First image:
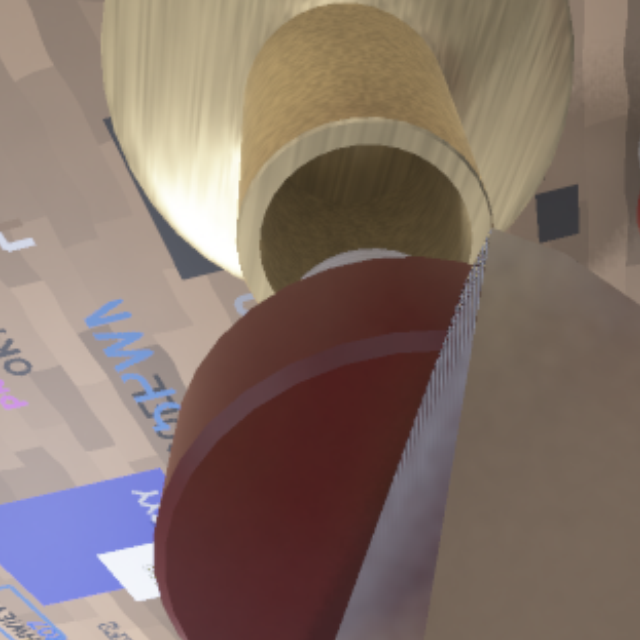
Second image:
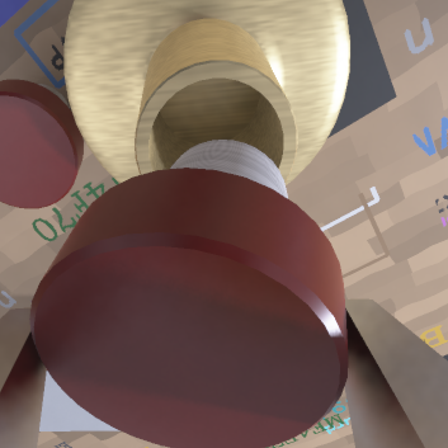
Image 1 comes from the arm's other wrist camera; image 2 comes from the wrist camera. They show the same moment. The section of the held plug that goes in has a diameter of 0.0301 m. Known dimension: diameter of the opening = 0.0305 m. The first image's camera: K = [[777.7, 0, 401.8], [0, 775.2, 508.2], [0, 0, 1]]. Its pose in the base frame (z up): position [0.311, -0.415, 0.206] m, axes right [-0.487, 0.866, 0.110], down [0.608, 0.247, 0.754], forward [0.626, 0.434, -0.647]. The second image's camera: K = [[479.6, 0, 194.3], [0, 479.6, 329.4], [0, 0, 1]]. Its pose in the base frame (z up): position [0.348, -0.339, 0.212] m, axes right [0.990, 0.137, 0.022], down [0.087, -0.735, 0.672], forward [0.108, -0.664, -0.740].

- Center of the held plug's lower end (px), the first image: [371, 341]
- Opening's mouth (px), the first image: [367, 250]
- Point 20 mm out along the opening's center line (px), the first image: [379, 335]
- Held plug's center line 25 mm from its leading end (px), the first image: [393, 449]
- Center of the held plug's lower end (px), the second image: [225, 199]
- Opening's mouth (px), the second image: [216, 151]
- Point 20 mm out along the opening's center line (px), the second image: [221, 192]
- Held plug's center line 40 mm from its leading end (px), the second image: [187, 349]
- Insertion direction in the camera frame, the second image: [-0.02, -0.67, 0.74]
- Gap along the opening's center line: 20.9 mm
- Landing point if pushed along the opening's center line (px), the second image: [218, 156]
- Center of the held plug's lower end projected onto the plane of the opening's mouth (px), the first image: [359, 252]

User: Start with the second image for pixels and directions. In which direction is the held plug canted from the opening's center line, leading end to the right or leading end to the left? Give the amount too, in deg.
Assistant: Right, 12 degrees

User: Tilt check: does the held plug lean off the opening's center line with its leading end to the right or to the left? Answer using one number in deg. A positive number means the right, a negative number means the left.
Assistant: 12

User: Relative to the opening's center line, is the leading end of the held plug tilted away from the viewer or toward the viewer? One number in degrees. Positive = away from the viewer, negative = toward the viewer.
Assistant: -2

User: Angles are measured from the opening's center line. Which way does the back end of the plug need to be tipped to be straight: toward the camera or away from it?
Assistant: The back end needs to be tipped toward the camera.

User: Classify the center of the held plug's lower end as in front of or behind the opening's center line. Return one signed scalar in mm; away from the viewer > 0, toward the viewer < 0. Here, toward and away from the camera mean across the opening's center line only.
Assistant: 1.1

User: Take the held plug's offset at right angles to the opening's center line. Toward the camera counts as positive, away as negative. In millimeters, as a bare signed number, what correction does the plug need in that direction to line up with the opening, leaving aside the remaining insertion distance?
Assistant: 1.1
